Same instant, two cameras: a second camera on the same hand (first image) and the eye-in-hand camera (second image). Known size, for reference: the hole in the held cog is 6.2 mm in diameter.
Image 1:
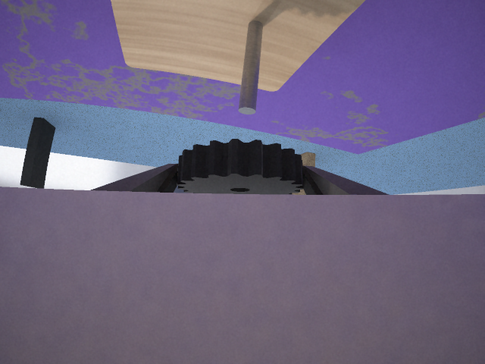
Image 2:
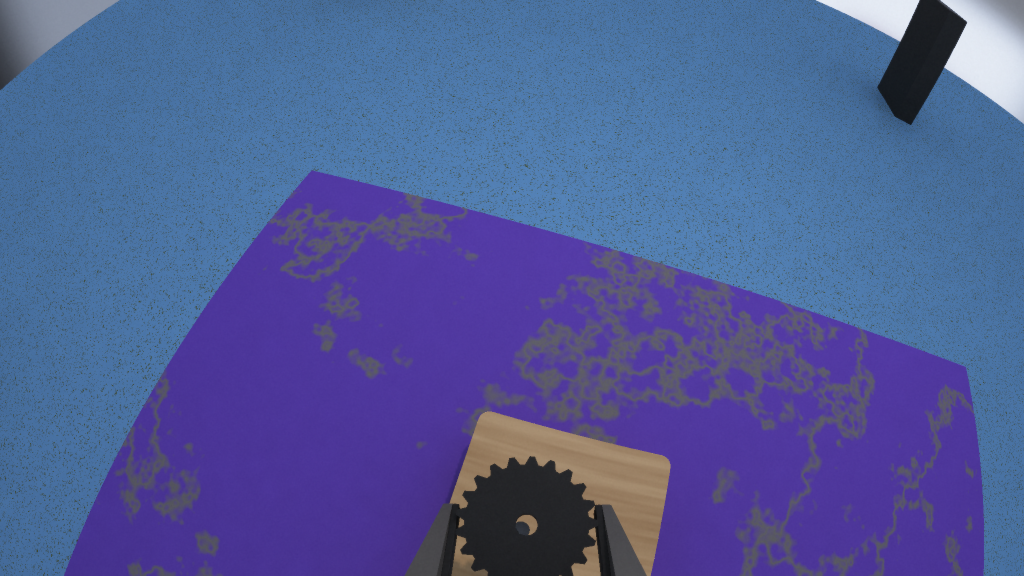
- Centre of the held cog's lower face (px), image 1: (240, 162)
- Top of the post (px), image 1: (247, 111)
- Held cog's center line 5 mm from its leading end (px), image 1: (240, 177)
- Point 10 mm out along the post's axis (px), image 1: (244, 139)
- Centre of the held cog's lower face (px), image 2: (526, 525)
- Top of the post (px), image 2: (520, 530)
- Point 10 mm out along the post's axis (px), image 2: (523, 526)
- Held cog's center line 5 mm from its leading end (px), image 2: (526, 524)
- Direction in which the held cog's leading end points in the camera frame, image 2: [0.02, 0.51, 0.86]
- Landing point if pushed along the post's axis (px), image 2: (522, 531)
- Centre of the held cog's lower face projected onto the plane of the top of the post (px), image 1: (245, 110)

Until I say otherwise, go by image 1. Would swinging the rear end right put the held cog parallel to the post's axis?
No

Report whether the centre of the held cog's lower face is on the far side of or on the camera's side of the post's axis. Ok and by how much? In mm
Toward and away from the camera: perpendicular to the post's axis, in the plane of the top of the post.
0 mm

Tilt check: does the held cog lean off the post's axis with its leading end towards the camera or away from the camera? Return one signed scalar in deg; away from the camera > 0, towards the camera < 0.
+5

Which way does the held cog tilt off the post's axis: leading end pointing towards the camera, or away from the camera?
Away

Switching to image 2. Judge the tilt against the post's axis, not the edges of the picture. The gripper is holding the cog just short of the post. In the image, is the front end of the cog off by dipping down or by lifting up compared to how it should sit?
up
